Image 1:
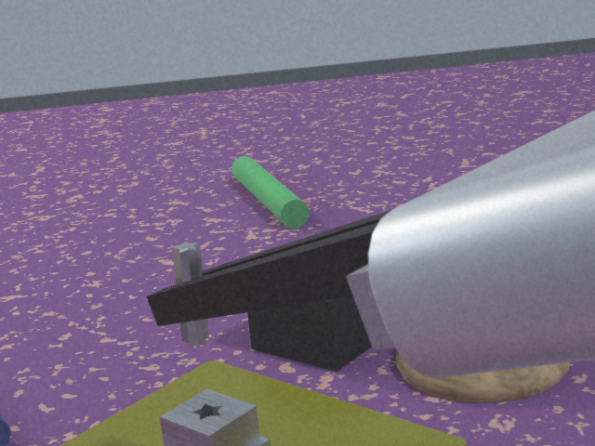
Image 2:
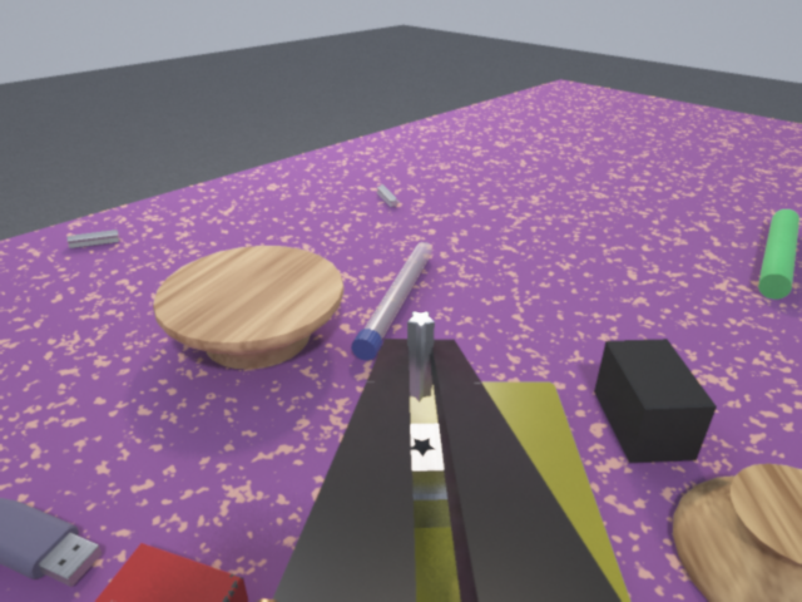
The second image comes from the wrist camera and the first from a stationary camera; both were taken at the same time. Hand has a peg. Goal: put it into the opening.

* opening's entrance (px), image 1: (208, 411)
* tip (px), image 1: (196, 342)
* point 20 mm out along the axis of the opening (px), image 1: (199, 347)
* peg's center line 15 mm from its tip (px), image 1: (191, 292)
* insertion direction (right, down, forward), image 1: [0.09, 0.94, 0.32]
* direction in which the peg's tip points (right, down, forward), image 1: [0.05, 0.93, 0.35]
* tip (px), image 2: (419, 394)
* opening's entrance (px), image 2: (422, 446)
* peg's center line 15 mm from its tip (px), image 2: (419, 356)
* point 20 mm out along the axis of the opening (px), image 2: (423, 398)
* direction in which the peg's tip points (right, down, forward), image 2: [0.00, 0.82, 0.57]
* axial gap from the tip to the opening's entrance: 22 mm
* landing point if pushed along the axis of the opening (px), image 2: (417, 447)
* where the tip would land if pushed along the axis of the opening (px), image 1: (205, 414)
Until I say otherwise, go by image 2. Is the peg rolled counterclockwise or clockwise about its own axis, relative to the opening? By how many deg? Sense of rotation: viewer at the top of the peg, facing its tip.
clockwise, 1°
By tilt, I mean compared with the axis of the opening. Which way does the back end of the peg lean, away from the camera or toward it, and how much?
Toward the camera, 3 degrees.
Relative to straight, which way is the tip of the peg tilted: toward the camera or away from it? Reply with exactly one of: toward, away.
away
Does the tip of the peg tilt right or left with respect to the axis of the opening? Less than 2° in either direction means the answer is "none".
none
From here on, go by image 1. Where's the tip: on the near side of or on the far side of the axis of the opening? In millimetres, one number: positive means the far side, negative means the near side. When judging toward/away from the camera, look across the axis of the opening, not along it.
-1
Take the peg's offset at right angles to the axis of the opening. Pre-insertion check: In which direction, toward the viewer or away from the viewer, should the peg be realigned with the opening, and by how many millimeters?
Away from the viewer, 1 mm
